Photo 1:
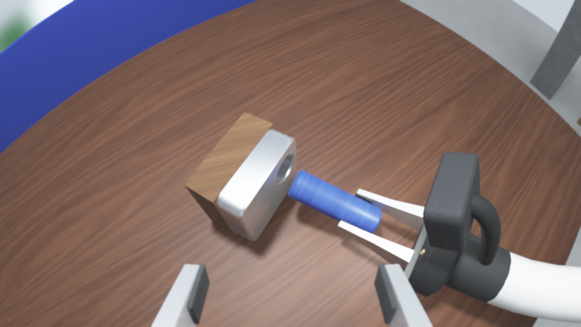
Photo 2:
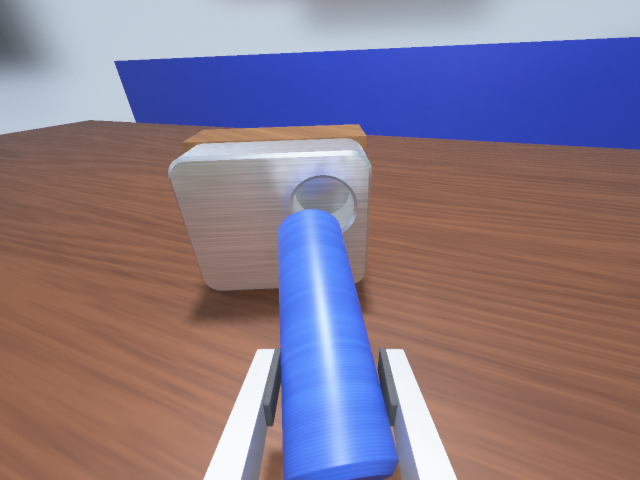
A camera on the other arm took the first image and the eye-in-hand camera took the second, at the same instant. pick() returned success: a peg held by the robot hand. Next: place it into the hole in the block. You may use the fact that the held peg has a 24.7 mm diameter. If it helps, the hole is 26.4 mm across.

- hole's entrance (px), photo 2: (323, 208)
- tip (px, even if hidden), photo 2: (309, 230)
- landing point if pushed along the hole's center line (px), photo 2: (309, 217)
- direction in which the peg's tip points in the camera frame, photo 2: [-0.14, -0.71, 0.69]
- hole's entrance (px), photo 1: (285, 168)
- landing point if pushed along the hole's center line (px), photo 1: (282, 176)
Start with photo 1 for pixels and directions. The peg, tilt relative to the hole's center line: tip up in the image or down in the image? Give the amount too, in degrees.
up, 0.8 degrees
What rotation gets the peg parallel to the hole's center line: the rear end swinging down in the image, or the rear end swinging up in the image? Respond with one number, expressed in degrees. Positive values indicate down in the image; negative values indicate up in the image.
-0.8
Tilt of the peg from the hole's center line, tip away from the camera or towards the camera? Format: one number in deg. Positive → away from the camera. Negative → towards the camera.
-14.9
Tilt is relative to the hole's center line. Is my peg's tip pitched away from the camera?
No.
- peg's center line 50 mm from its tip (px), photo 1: (347, 208)
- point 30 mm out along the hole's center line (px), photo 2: (325, 247)
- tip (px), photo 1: (293, 182)
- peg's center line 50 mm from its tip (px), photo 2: (326, 355)
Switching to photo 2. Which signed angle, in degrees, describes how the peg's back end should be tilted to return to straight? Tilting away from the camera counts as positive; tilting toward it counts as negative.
-13.6°
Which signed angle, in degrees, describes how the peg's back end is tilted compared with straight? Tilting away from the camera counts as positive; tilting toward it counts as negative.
+13.6°
